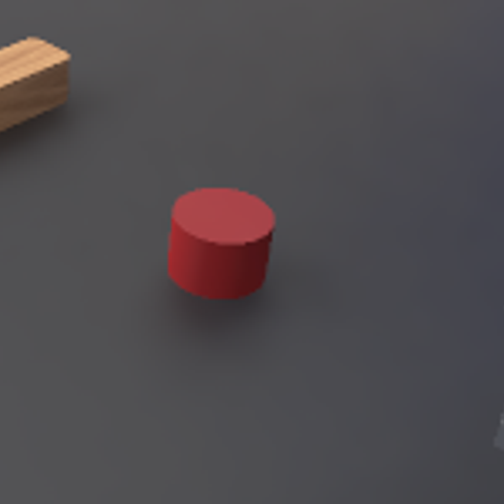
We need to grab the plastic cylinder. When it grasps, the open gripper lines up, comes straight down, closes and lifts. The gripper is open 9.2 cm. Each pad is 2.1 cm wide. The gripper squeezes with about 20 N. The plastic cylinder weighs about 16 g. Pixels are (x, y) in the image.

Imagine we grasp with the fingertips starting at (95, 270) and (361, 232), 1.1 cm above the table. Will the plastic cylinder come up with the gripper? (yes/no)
yes
